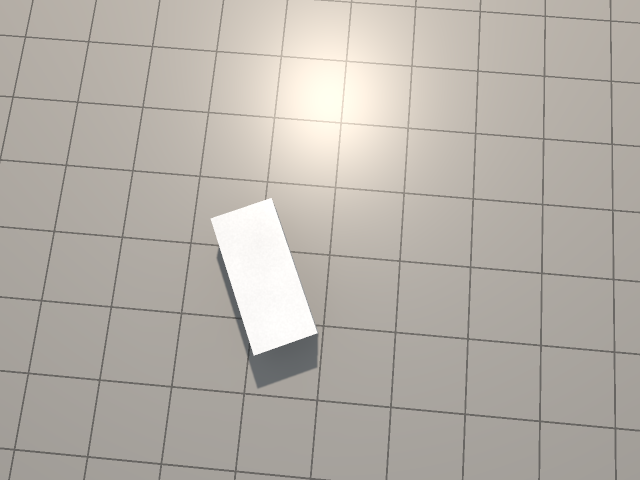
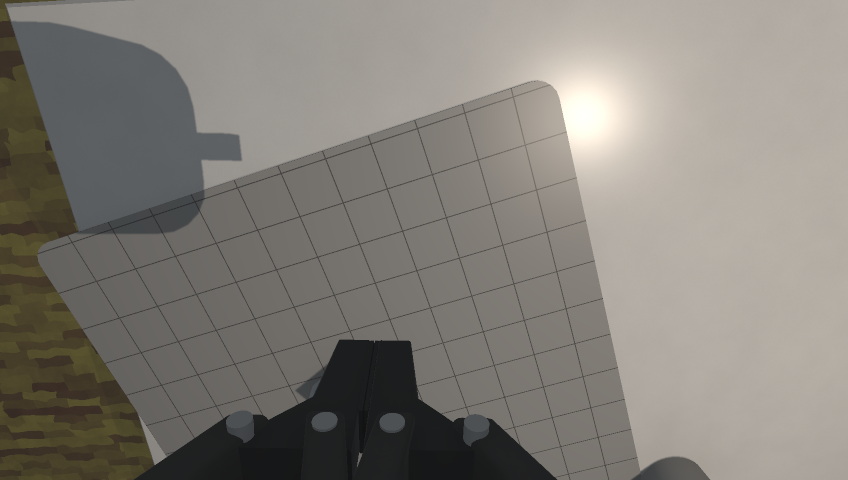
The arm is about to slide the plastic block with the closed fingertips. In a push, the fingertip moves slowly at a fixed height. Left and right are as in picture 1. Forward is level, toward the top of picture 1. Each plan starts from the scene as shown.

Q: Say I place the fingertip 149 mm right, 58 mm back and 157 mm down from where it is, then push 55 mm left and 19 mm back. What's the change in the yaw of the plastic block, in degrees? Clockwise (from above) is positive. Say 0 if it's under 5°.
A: -55

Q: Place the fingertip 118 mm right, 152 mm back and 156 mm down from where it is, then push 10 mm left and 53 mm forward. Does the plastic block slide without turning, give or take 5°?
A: Yes

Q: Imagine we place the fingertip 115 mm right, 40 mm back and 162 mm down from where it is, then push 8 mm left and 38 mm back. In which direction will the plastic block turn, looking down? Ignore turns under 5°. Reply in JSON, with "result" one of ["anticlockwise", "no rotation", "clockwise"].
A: {"result": "anticlockwise"}

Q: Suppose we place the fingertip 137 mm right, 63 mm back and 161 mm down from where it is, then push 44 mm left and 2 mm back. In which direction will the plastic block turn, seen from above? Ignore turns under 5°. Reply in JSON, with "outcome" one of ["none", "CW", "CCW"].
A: {"outcome": "CCW"}

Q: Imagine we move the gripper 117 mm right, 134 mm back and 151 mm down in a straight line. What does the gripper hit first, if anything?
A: Nothing

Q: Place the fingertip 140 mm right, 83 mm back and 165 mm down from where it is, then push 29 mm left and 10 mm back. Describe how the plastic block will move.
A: It slides, and turns clockwise by about 35° (seen from above).

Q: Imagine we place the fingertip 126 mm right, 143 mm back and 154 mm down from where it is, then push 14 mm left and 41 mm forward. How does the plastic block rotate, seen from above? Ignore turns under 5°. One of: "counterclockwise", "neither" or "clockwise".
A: neither

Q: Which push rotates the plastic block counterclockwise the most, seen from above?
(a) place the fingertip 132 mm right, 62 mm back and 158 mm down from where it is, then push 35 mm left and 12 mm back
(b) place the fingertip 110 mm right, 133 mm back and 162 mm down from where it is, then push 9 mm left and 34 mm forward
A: (a)
